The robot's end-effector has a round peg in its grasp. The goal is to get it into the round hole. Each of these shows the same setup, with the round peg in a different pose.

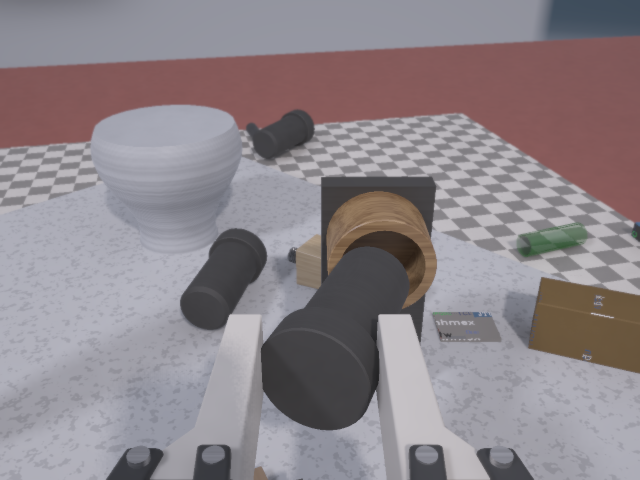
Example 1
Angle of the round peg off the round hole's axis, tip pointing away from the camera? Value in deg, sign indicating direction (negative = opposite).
8
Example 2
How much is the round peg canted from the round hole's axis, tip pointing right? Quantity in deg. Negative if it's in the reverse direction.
19
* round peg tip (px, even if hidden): [373, 279]
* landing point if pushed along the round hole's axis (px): [371, 269]
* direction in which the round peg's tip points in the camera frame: [0.34, -0.39, 0.85]

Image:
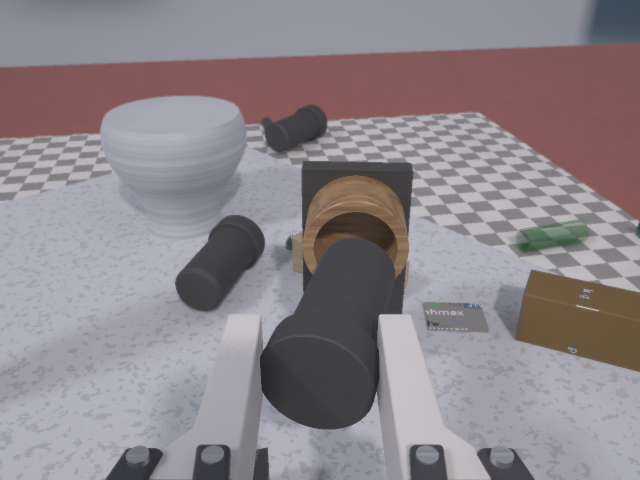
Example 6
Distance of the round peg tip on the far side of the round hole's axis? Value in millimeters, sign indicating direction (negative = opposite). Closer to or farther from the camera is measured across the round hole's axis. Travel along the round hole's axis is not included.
0
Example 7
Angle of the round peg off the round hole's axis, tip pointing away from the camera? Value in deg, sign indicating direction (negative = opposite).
0
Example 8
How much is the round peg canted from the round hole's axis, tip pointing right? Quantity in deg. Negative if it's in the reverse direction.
11
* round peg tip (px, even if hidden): [358, 268]
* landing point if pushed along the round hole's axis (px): [358, 250]
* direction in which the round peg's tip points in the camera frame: [0.25, -0.46, 0.85]

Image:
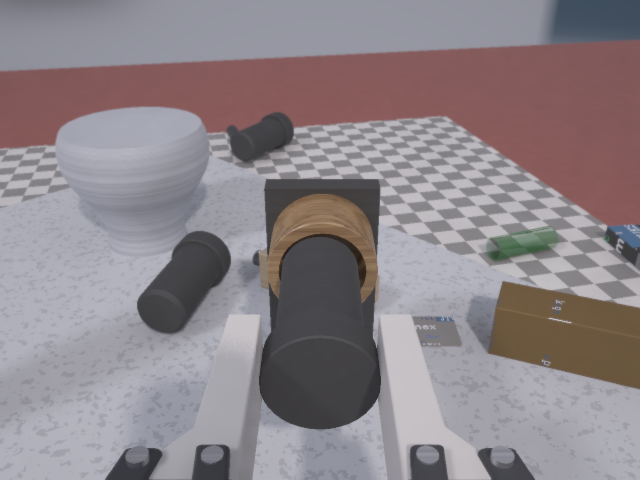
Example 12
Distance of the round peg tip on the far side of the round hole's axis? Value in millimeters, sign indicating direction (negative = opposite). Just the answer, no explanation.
-2
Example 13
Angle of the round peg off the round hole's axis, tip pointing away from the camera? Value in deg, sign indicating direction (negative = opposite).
0
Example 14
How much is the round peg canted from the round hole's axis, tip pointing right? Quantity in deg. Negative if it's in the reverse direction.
0
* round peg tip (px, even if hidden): [319, 267]
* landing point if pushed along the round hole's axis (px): [319, 267]
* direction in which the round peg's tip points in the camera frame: [0.00, -0.47, 0.88]

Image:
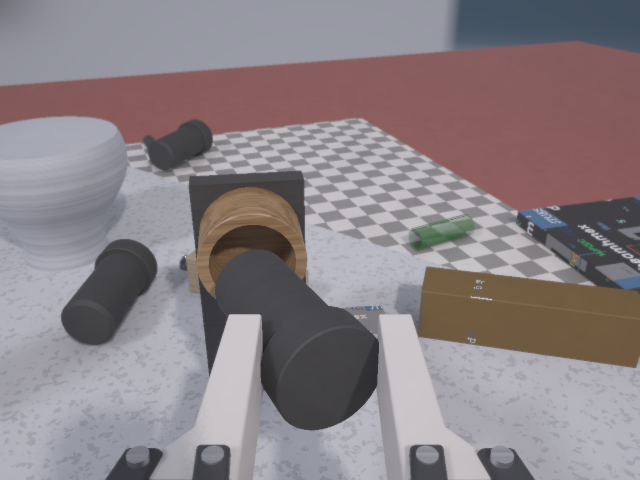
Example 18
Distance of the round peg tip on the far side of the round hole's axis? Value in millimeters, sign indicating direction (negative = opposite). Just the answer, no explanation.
3
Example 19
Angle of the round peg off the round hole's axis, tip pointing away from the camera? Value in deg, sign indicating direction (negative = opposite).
2
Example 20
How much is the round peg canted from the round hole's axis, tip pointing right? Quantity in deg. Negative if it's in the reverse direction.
-19
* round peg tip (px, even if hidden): [250, 282]
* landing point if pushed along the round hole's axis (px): [249, 270]
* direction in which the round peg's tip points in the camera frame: [-0.45, -0.37, 0.81]

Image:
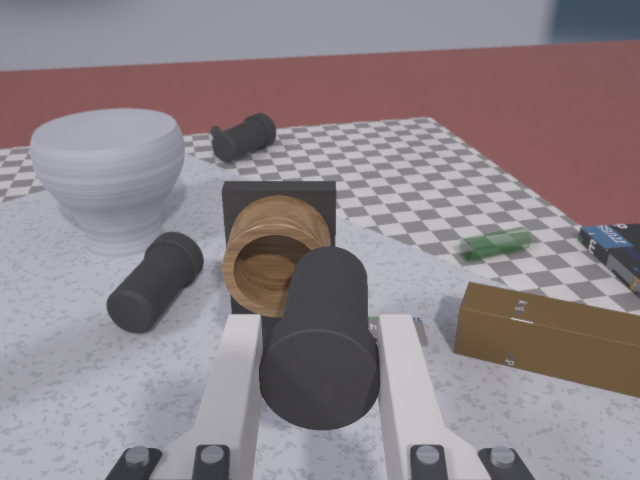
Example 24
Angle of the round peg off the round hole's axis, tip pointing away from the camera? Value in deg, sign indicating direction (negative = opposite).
5
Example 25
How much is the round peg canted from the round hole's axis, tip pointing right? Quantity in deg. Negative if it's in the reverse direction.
4
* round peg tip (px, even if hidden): [330, 278]
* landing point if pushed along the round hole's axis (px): [330, 273]
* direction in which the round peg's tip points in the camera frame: [0.07, -0.39, 0.92]

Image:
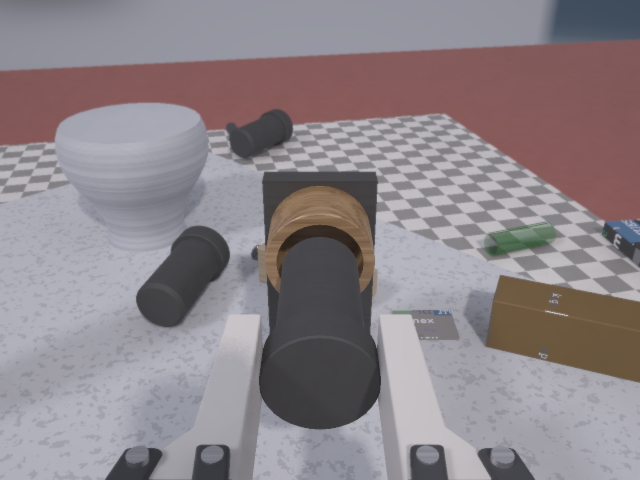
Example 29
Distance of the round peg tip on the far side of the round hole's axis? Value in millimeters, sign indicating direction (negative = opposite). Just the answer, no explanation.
0
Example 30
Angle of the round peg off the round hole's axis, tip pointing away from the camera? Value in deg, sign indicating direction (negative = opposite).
0
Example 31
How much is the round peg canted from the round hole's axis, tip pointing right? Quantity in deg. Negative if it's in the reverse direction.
0
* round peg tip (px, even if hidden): [319, 267]
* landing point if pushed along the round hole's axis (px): [319, 263]
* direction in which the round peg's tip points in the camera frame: [0.00, -0.47, 0.88]

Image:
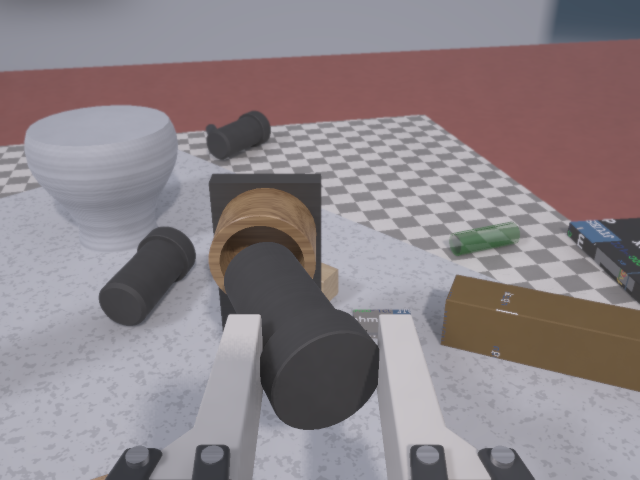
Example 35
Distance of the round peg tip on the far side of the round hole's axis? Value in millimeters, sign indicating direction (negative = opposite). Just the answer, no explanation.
-3
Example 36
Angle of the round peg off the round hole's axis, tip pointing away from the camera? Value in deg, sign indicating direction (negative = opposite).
5
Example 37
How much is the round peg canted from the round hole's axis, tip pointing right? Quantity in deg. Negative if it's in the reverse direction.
-22
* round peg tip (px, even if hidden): [259, 273]
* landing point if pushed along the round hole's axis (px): [262, 257]
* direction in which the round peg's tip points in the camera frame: [-0.38, -0.43, 0.82]

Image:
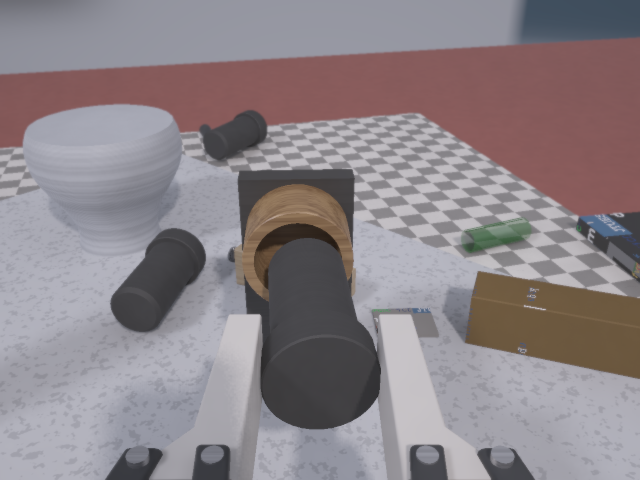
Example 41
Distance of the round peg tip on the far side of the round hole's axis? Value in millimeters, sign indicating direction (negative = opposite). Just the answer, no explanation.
2
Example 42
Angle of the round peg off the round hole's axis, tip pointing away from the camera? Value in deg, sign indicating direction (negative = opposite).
0
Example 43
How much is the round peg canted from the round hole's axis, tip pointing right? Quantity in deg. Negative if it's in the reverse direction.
-3
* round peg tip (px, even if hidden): [305, 268]
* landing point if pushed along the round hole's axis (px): [305, 267]
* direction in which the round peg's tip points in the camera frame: [-0.09, -0.46, 0.88]
